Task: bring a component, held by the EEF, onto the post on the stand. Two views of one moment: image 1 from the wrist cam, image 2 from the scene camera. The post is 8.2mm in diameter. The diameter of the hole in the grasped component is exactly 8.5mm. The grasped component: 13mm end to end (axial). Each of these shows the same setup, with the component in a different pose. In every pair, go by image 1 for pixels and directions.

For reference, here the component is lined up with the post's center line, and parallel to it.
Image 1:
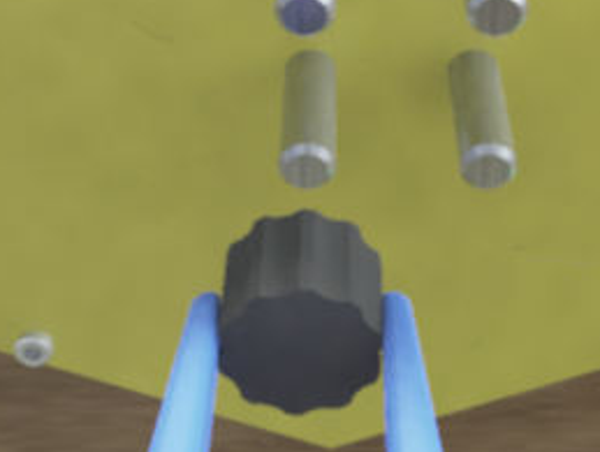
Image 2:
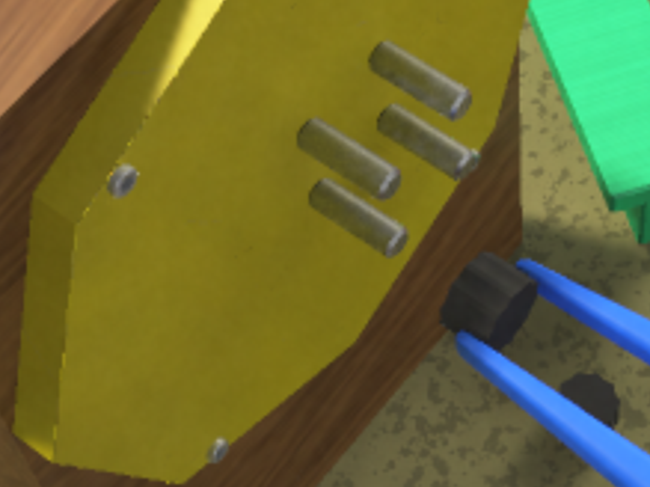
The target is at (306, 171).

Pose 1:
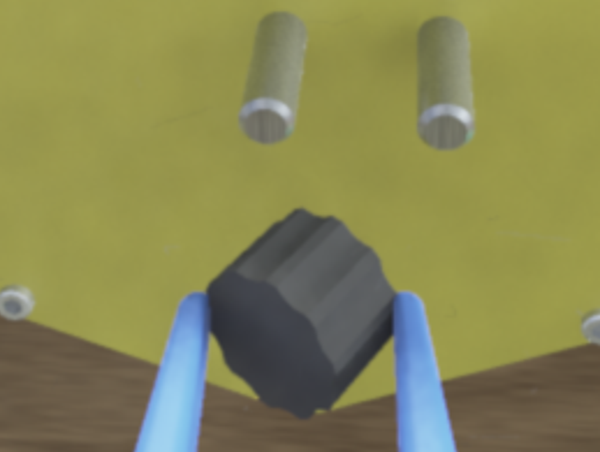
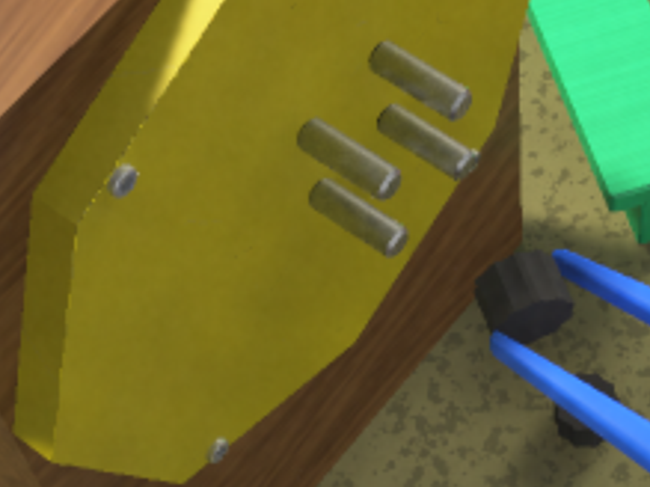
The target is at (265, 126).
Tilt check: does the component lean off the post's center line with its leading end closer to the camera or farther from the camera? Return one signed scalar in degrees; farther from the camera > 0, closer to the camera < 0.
-4.5
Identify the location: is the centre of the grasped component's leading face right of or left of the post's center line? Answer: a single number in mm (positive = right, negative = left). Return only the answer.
12
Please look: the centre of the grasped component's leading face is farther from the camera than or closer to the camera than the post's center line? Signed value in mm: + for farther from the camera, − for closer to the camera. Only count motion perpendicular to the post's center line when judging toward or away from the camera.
3
